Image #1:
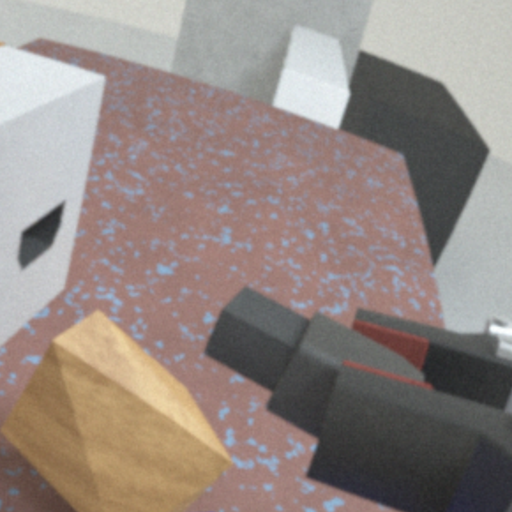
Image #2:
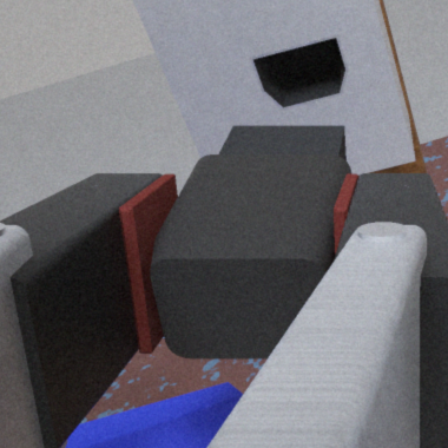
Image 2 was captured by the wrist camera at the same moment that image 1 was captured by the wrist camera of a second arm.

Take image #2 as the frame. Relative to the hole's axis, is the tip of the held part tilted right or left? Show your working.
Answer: Tip at (292,157)
30 mm back along its center line: (262,250)
If it were straight, that would be at (276,247)
The difference has a component of 13.2 px left
At about 7.36 px/mm, that's 13.2 / 7.36 = 1.8 mm
Its tail end leans asin(1.8 / 30) = 3° that way, so its tip points right
Answer: right
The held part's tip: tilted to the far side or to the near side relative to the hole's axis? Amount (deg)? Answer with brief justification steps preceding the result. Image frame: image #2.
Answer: Tip at (292,157)
30 mm back along its center line: (262,250)
If it were straight, that would be at (276,247)
The difference has a component of 5.7 px to the far side
At about 6.18 px/mm, that's 5.7 / 6.18 = 0.9 mm
Its tail end leans asin(0.9 / 30) = 2° that way, so its tip points to the near side
Answer: near side, 2 degrees
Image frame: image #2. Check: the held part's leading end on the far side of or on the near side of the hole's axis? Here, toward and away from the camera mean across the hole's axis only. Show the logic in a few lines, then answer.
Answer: Image #2: tip at (292,157), hole at (303,74)
Image #1: tip at (223,320), hole at (40,236)
Let g be the gap along the axis, d the offset away from image #2's camera, and s the offset to the right in image #2
s ≈ 0.7 mm
In image #2 it looks 13.8 mm out along the axis: 0.32 g + 0.95 d - 0.01 s = 13.8
In image #1 it looks 41.8 mm out along the axis: 0.92 g + 0.06 d + 0.38 s = 41.8
Solving: g = 45.2 mm, d = -0.7 mm
Answer: near side
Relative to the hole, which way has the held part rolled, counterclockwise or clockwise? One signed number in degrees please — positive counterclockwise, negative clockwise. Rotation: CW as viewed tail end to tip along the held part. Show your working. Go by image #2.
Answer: Across its tip, its midline runs from (237,157) to (346,157)
Matched to the hole, that would run from (240,169) to (344,145)
So it's rolled about 13° clockwise
Answer: -13
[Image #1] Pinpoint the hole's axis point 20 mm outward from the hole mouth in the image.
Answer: (117,273)
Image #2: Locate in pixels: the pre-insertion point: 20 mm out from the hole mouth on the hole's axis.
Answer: (297,107)
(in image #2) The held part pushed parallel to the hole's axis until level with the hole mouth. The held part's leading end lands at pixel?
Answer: (306,72)
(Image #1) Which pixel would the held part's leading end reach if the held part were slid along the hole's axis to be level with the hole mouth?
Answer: (43,234)
